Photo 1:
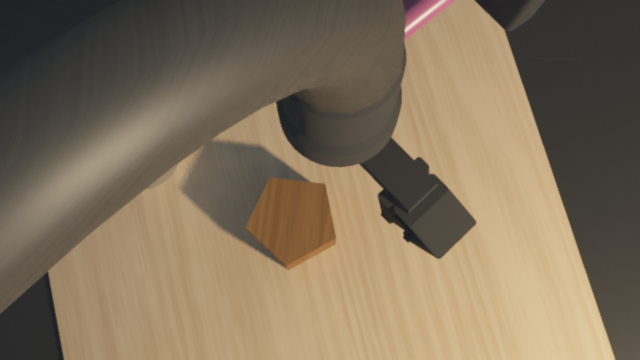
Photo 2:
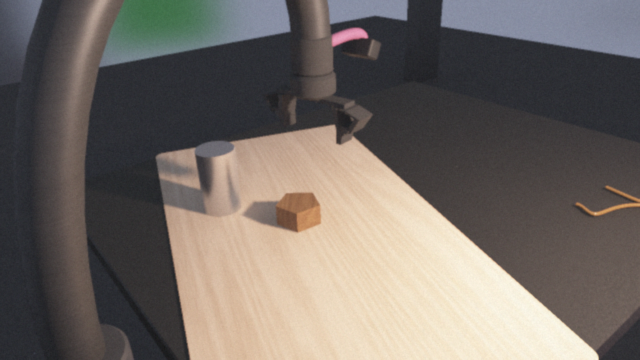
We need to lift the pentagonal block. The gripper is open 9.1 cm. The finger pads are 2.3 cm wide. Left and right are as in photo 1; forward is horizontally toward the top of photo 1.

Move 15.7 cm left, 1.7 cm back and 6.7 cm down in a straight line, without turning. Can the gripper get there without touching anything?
No.
